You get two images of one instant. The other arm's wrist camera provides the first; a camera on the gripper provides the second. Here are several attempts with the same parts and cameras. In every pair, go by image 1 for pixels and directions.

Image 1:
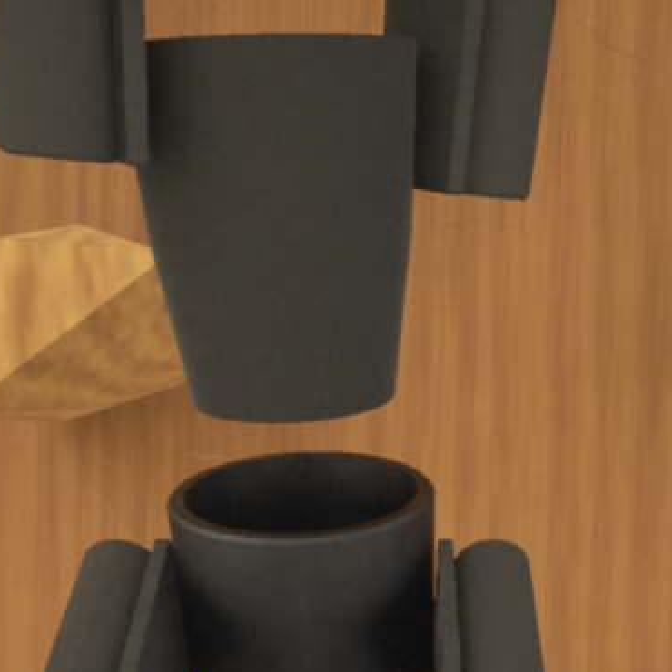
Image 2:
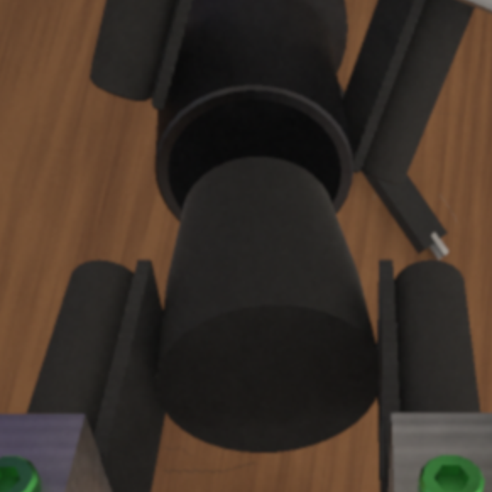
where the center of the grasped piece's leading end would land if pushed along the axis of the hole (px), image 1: [301, 489]

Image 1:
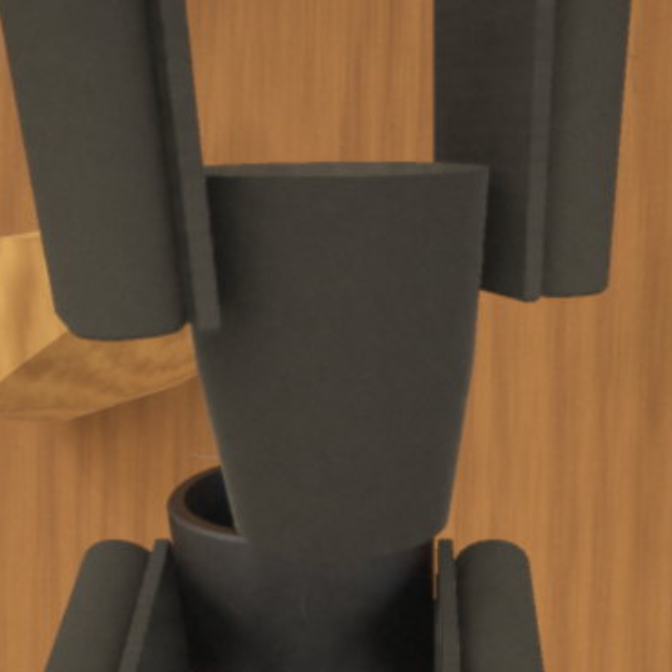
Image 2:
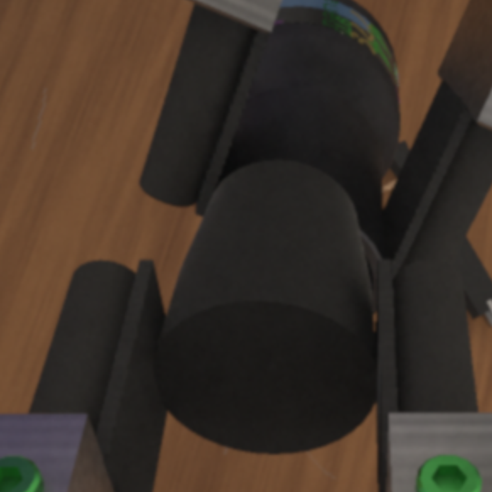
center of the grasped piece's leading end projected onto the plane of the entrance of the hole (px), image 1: [343, 525]

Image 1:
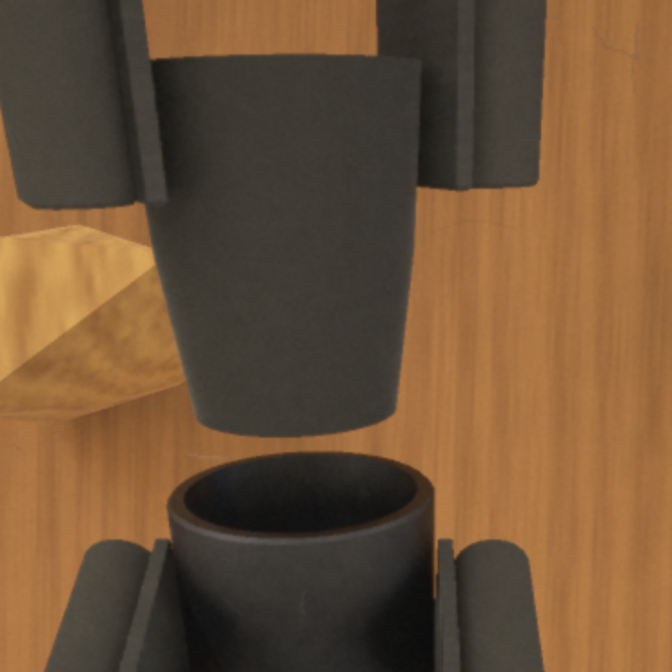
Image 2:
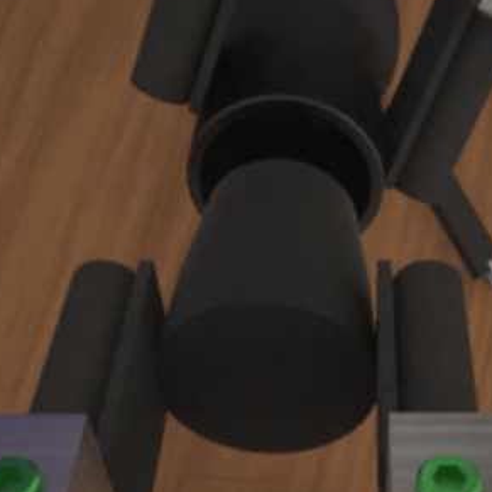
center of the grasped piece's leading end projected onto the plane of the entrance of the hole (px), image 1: [302, 490]

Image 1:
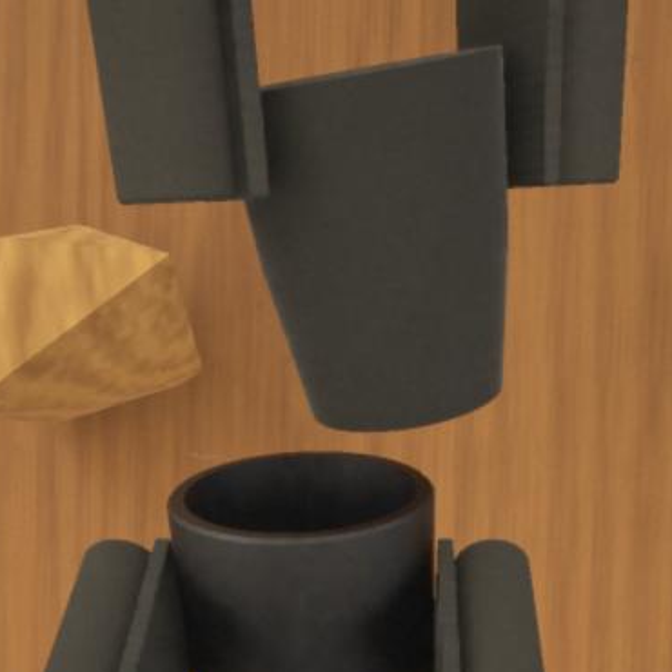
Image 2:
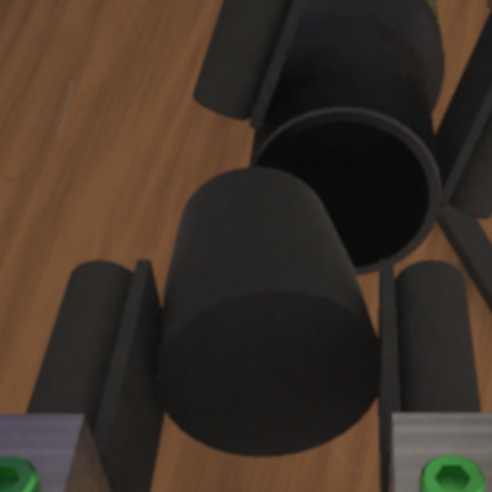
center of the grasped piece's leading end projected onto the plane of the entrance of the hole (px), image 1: [407, 473]
